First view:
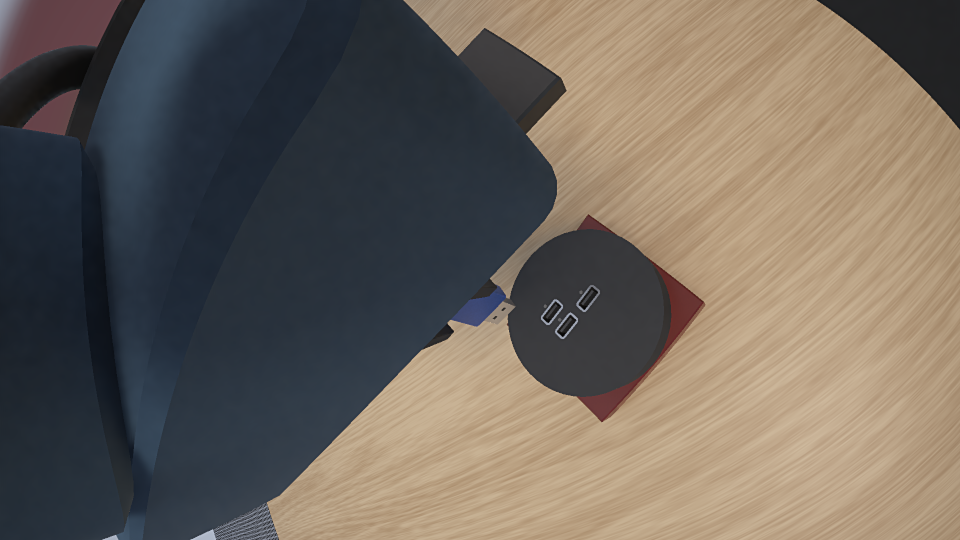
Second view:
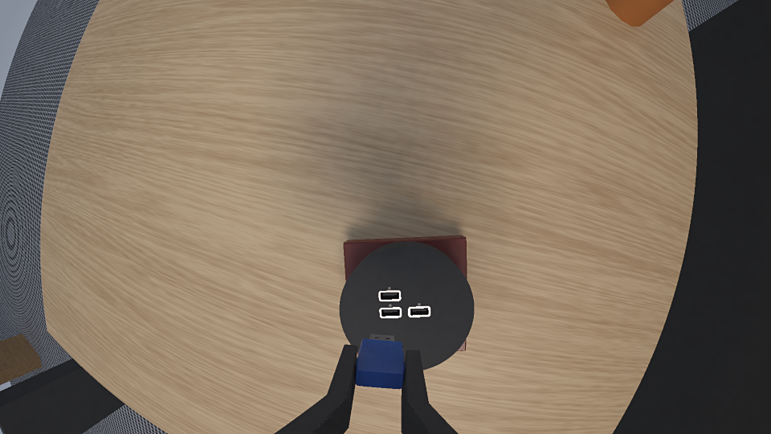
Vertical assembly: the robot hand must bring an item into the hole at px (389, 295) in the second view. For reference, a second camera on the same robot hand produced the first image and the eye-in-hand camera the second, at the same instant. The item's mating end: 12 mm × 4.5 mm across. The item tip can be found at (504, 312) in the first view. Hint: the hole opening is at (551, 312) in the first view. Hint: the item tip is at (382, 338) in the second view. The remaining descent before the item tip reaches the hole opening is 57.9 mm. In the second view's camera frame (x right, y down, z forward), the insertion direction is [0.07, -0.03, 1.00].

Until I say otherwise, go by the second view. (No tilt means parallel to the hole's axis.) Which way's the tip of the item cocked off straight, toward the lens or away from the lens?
Away
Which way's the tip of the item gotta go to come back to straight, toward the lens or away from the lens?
Toward
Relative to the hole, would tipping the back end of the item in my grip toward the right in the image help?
No
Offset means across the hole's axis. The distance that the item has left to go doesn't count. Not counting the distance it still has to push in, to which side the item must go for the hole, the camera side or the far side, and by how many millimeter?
To the camera side, 6.0 mm.
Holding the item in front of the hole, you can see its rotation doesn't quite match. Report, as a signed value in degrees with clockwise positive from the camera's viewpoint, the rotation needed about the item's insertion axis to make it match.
-7 degrees
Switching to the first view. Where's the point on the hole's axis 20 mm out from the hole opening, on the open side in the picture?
(535, 309)
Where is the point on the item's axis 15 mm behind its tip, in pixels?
(483, 305)
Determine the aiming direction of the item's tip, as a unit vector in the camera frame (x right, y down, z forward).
[0.60, 0.27, 0.75]
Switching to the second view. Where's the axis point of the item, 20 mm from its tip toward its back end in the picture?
(381, 352)
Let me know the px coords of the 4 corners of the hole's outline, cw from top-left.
(380, 292), (399, 291), (399, 299), (380, 299)
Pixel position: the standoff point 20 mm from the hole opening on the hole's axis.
(387, 304)
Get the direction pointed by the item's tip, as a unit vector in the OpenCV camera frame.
[0.01, 0.07, 1.00]
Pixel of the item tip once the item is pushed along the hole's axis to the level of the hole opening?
(389, 304)
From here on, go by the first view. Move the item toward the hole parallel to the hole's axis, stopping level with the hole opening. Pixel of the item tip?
(558, 319)
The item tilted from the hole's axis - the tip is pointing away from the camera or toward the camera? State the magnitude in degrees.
Toward, 3 deg
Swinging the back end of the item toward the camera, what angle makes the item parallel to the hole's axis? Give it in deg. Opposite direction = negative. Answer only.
3
